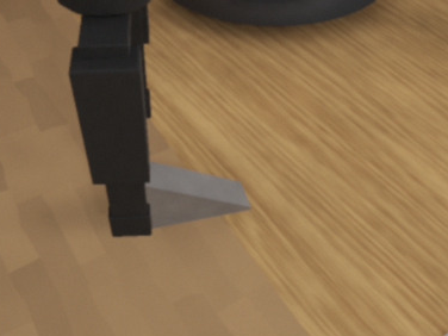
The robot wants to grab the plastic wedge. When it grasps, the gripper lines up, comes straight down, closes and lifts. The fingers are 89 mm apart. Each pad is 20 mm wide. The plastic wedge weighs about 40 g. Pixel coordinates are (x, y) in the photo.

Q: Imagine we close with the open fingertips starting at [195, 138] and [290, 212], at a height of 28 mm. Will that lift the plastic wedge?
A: No.
